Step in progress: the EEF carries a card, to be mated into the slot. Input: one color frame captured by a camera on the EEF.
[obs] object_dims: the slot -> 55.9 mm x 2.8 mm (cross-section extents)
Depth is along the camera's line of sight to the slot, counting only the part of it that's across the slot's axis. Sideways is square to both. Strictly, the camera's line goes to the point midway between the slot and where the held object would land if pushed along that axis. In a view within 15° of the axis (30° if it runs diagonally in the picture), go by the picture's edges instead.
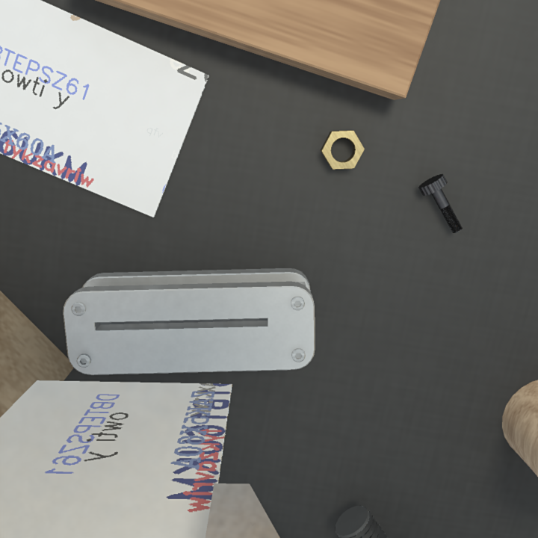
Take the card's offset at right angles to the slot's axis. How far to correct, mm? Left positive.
-5.2 mm

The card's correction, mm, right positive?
5.2 mm

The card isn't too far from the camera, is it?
Yes, it is.

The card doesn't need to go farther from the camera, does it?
No, it doesn't.

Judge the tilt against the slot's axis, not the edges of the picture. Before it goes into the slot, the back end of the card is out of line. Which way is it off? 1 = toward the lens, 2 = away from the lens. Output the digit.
1

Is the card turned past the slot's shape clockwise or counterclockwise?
clockwise

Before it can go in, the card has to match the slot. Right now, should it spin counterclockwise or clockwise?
counterclockwise
